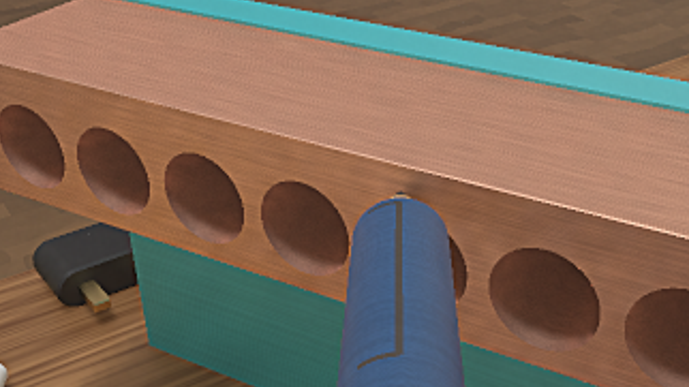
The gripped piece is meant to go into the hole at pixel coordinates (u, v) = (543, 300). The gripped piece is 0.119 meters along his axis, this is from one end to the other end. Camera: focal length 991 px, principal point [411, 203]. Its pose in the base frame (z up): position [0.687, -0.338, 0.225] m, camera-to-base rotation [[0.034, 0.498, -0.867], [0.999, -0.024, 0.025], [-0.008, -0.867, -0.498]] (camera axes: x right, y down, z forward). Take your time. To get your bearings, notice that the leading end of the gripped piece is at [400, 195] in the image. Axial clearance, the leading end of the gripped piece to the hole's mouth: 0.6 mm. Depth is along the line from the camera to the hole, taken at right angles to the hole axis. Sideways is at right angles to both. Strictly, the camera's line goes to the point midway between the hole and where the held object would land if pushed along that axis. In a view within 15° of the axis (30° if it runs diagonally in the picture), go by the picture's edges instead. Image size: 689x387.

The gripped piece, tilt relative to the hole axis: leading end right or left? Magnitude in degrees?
20 degrees left
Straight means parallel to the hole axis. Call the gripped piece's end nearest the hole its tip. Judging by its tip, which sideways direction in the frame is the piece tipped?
Left
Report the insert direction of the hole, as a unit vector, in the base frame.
[-0.86, 0.52, 0.00]
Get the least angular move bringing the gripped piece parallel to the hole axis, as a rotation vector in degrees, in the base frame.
[4, 6, -30]
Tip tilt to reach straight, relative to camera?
24° toward the camera.
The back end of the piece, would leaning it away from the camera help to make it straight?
Yes
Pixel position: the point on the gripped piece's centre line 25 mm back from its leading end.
[400, 248]
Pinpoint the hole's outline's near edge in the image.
[578, 268]
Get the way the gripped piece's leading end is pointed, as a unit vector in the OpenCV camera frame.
[-0.01, -0.39, 0.92]
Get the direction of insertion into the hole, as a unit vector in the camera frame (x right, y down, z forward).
[0.49, -0.44, 0.76]
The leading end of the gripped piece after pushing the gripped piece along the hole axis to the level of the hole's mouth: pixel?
[401, 194]
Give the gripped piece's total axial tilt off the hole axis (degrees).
31
